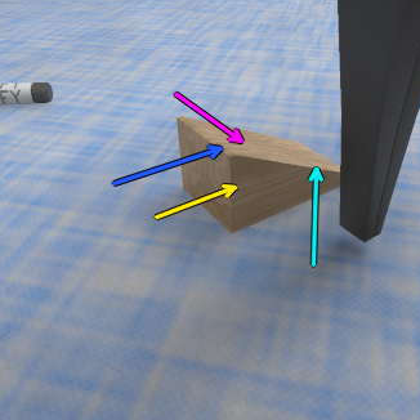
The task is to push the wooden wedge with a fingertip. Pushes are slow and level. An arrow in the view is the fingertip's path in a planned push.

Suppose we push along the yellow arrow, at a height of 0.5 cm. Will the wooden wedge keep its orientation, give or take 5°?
Yes.
